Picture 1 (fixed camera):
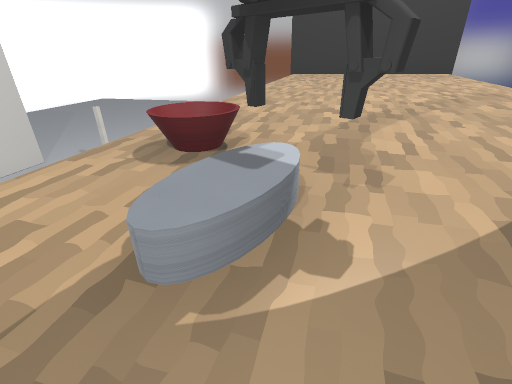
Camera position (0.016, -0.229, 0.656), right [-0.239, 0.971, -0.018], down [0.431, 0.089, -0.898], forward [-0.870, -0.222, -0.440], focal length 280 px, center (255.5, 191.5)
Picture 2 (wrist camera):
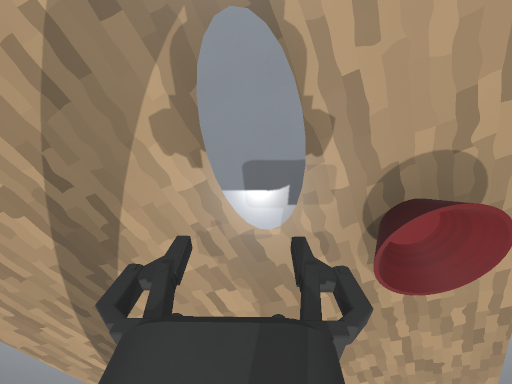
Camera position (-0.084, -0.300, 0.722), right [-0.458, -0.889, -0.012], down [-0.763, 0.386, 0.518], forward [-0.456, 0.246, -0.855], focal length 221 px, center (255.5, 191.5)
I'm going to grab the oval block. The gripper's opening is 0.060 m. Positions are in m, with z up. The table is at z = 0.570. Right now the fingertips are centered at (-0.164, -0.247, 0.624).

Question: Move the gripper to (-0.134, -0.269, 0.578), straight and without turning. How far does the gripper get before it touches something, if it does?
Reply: About 0.035 m

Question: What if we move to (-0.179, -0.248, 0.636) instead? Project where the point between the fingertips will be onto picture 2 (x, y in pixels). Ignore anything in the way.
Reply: (253, 272)

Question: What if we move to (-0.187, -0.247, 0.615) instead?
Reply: (258, 255)

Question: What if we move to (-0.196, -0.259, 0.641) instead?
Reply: (283, 292)

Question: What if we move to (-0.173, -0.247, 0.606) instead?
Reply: (249, 232)
